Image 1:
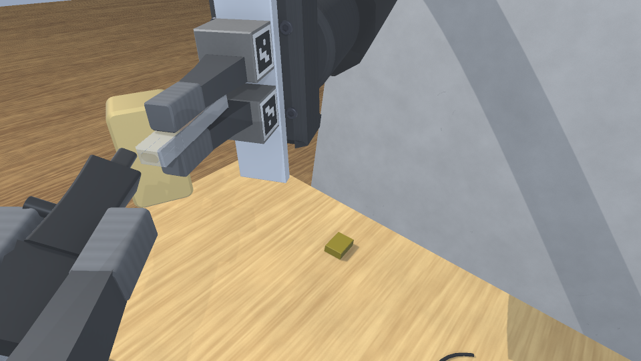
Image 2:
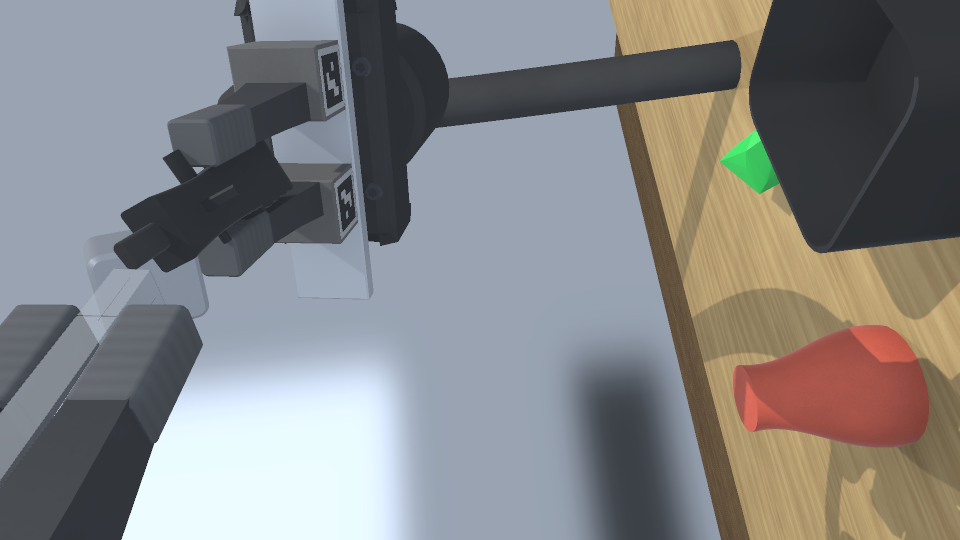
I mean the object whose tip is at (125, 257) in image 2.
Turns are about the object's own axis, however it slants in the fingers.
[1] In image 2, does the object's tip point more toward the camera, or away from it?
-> Toward
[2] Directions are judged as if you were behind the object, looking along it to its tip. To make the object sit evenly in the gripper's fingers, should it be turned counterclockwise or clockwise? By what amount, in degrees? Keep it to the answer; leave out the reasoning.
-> Counterclockwise, 26 degrees
